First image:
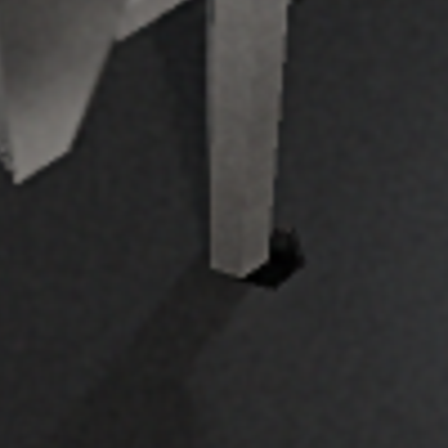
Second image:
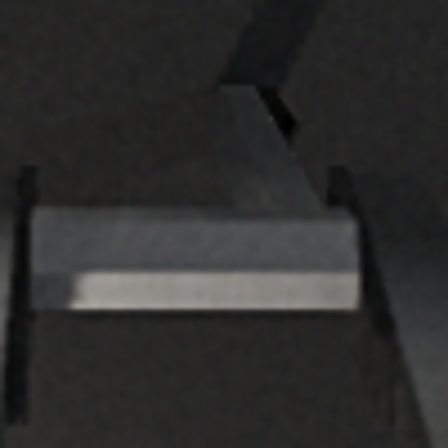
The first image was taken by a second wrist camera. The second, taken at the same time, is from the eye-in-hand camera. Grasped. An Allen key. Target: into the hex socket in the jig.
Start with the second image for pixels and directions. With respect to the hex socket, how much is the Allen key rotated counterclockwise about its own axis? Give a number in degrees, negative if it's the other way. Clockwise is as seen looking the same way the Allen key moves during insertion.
-5

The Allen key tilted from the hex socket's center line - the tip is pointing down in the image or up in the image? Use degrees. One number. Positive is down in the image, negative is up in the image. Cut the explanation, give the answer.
0

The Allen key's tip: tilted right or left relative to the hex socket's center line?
left

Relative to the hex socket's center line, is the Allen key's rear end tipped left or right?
right
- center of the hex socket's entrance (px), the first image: [263, 252]
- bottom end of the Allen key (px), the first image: [235, 250]
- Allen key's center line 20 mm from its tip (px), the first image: [240, 134]
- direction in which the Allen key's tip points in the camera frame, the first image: [0.16, 0.58, 0.80]
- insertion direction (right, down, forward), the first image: [0.20, 0.55, 0.81]
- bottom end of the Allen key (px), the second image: [237, 113]
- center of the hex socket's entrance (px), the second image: [260, 125]
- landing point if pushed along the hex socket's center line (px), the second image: [236, 111]
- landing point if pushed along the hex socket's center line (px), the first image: [235, 256]

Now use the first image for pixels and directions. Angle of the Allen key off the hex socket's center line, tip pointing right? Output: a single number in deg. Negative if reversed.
-2

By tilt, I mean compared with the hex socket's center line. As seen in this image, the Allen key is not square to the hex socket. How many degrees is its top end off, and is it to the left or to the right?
2 degrees, to the right
